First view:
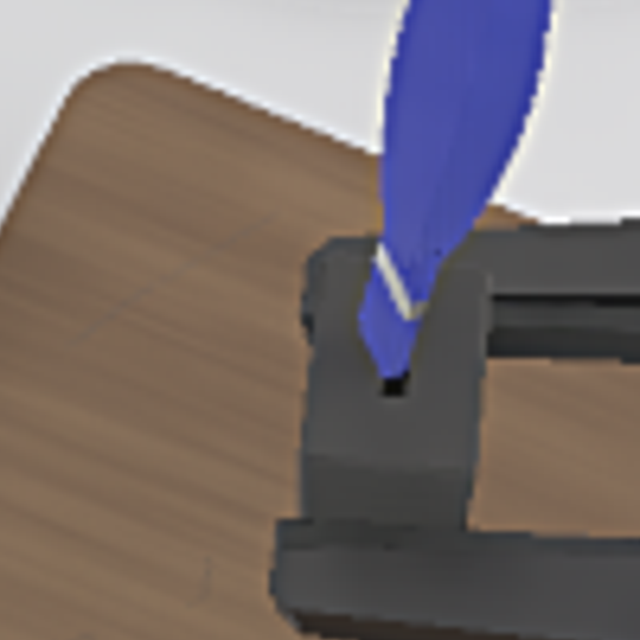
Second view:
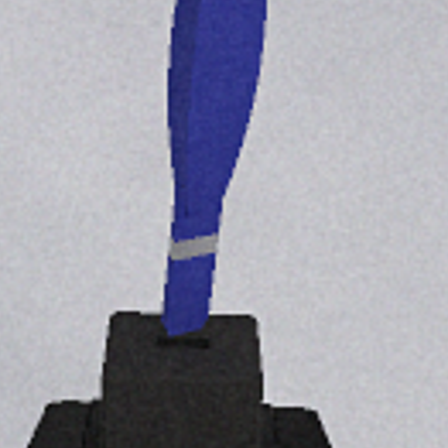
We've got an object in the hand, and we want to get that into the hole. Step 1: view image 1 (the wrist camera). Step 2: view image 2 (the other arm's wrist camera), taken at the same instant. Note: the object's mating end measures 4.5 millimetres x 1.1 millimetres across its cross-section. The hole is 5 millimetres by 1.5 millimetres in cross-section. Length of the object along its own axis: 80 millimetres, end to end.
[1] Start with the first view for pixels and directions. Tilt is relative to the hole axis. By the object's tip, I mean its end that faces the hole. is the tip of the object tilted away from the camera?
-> no
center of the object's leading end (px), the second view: [183, 330]
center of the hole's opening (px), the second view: [183, 342]
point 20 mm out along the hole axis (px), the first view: [412, 209]
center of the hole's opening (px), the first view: [397, 360]
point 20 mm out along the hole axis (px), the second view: [187, 139]
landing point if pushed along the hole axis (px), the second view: [183, 335]
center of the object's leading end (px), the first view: [378, 354]
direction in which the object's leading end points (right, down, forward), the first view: [-0.10, 0.51, 0.85]
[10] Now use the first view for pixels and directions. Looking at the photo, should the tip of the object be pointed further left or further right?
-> It should be pointed further right.
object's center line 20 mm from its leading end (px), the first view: [431, 180]
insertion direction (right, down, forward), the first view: [0.01, 0.45, 0.89]
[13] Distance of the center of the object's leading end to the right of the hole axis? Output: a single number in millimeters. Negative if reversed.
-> -1.2
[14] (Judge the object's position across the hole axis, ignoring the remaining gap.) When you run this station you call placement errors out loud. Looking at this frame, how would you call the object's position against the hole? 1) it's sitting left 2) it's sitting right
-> 1
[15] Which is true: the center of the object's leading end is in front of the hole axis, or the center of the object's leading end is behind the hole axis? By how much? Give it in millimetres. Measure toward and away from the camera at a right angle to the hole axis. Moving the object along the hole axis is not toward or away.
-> 0.0 mm
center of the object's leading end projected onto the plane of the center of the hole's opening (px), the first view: [378, 357]
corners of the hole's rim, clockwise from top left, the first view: [388, 323], [413, 325], [406, 397], [381, 395]
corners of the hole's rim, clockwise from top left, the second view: [156, 337], [209, 338], [209, 348], [156, 346]
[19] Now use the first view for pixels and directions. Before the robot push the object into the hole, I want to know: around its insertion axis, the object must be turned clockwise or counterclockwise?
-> Clockwise
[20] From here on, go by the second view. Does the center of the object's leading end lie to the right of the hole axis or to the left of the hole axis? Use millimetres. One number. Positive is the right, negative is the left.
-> 0.0
